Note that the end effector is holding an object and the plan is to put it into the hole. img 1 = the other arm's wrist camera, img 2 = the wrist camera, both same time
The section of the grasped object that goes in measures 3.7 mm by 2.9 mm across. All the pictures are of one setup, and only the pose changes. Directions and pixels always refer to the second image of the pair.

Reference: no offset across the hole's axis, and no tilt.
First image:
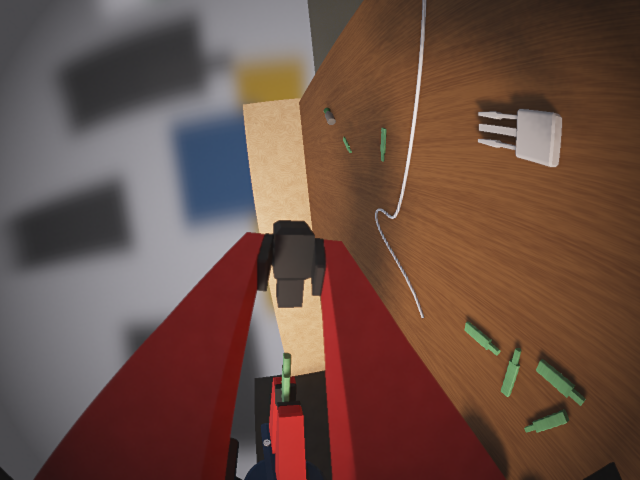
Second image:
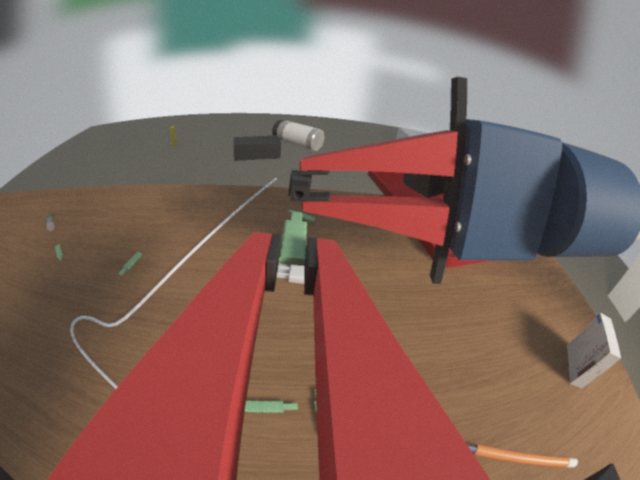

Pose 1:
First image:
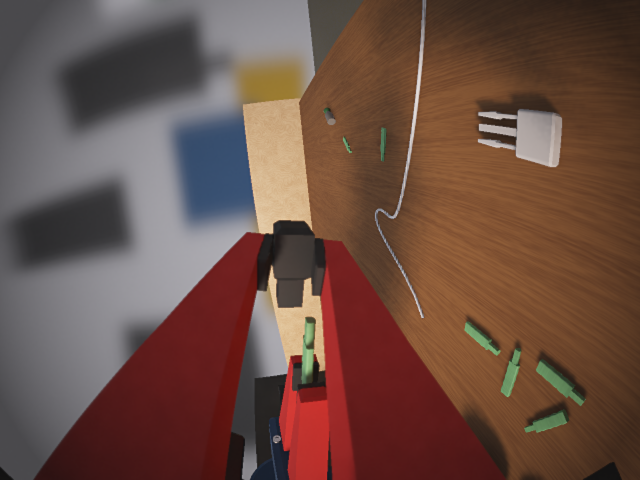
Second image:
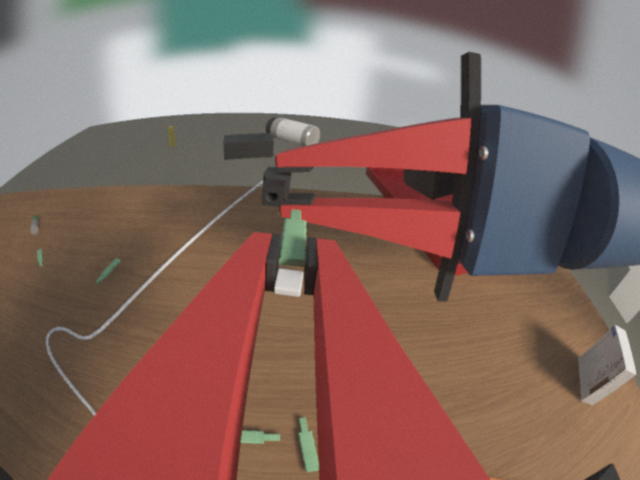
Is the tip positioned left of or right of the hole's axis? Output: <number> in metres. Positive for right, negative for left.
0.010
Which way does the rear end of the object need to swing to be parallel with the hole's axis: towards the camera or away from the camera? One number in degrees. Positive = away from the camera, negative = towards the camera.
-2
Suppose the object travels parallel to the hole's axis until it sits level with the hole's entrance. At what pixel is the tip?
(296, 211)

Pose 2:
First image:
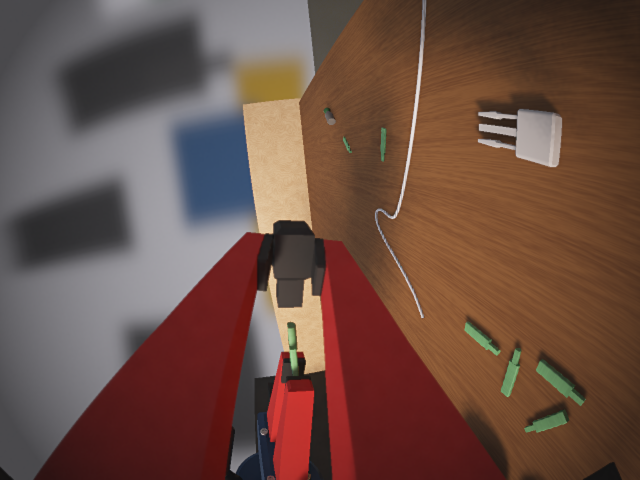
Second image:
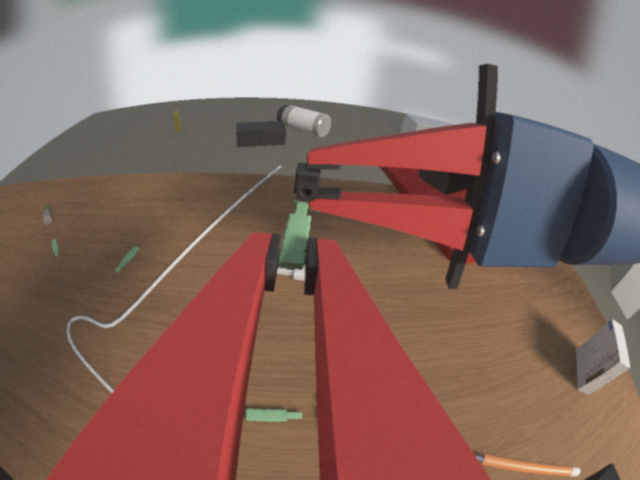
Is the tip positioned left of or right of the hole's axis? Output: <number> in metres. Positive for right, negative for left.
-0.001
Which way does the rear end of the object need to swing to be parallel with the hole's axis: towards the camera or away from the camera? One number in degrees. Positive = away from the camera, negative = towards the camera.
-7
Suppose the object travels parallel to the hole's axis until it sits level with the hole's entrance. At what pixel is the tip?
(303, 194)
